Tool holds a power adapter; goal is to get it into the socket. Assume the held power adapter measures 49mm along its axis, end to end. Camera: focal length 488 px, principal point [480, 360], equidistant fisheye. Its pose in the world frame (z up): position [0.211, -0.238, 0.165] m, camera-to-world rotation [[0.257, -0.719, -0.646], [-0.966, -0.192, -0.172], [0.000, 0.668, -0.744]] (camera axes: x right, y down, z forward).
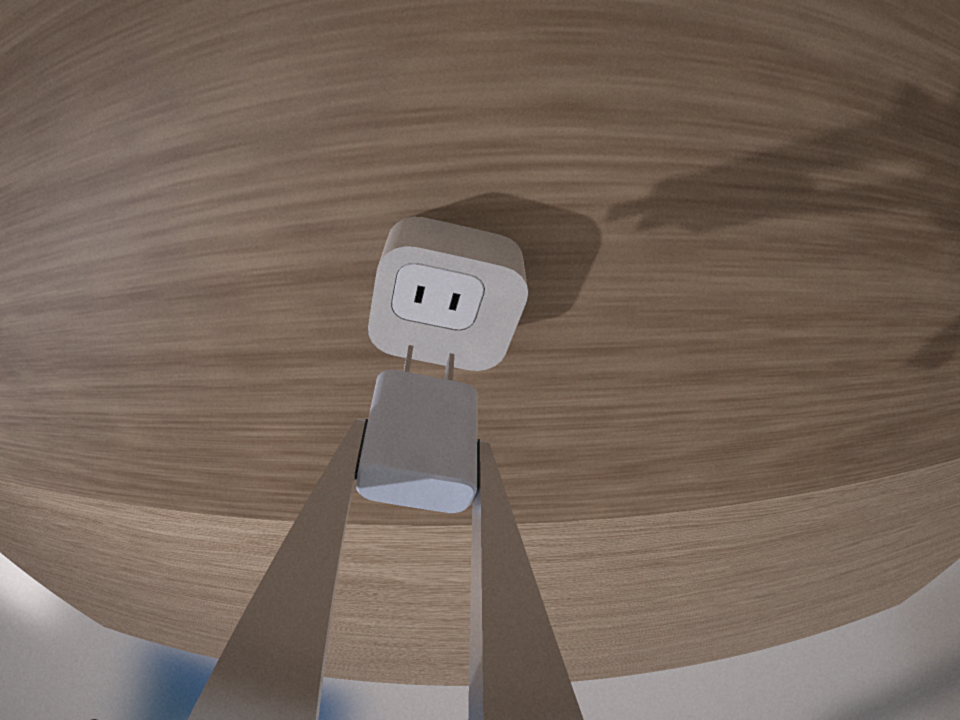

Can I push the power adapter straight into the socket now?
Yes. It's lined up and straight, so guide it straight in.

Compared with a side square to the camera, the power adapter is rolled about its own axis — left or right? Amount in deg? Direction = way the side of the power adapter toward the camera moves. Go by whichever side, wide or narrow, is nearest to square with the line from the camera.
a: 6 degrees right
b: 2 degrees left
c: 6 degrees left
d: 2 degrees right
a

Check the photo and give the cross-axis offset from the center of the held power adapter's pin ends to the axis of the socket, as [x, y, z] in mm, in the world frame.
[0.5, -0.1, 0.0]

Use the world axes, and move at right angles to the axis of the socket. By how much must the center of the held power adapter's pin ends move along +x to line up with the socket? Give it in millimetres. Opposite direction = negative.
0
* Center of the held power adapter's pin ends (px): [429, 356]
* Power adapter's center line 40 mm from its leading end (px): [418, 462]
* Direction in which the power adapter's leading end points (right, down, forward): [0.00, -0.67, 0.74]
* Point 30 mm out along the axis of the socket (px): [430, 354]
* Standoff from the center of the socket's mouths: 30 mm
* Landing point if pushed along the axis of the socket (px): [436, 299]
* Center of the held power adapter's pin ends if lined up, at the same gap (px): [430, 354]
